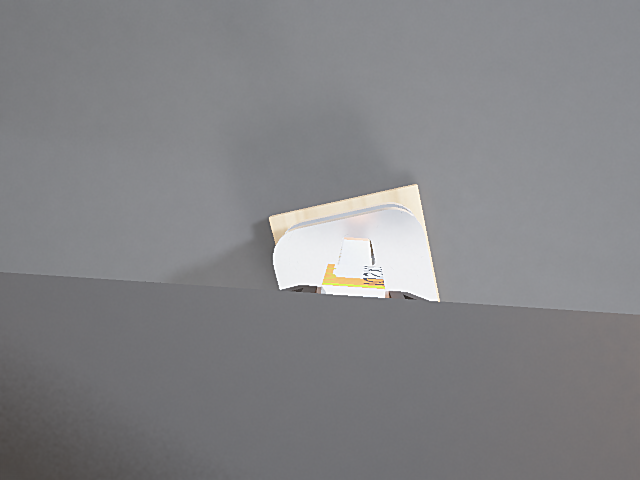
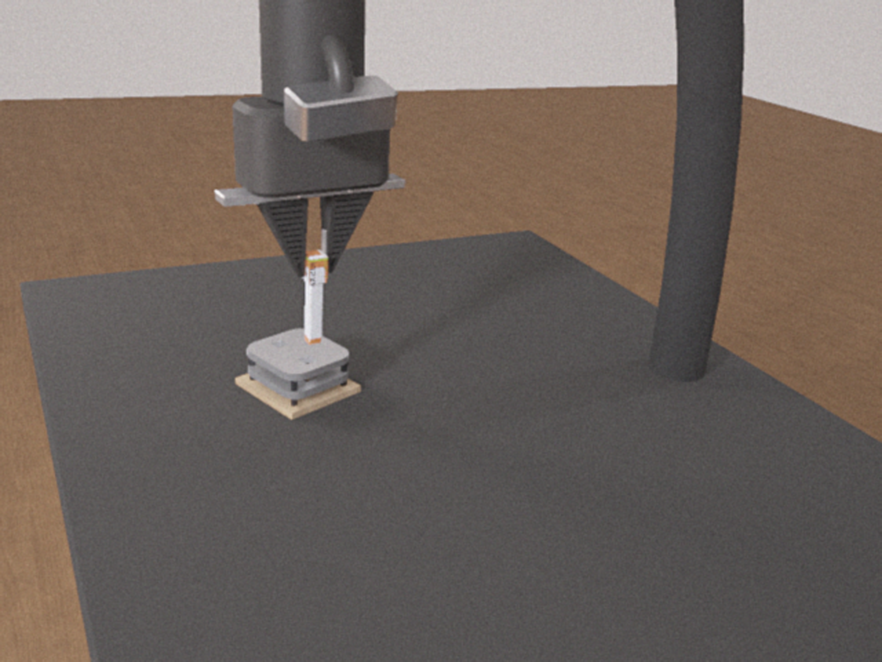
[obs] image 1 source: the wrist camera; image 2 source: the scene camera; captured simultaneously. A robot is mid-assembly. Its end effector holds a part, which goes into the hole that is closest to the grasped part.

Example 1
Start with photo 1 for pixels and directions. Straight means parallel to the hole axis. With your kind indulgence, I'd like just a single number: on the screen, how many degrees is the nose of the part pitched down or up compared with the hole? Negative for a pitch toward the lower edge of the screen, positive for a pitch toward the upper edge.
-2°
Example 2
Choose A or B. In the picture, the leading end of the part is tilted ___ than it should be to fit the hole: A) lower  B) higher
A
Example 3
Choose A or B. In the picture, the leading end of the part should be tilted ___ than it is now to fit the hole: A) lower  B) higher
B
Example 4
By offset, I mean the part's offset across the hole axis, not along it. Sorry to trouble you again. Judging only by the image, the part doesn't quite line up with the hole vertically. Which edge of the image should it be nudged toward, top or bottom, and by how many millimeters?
Bottom, 5.0 mm
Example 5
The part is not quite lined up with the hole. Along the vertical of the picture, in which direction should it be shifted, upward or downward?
Downward
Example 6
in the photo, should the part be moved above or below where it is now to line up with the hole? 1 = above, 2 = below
2
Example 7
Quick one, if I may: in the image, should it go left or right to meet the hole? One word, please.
right
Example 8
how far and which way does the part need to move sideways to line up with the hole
1.5 mm right
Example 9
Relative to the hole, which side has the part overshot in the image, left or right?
Left
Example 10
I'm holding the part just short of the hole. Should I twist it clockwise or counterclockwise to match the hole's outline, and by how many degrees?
Counterclockwise, 16 degrees.
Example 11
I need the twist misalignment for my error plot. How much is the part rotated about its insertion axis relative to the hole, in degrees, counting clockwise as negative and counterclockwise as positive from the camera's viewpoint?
-16°
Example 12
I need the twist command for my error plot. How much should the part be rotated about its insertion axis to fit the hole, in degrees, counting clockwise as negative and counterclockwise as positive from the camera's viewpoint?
16°
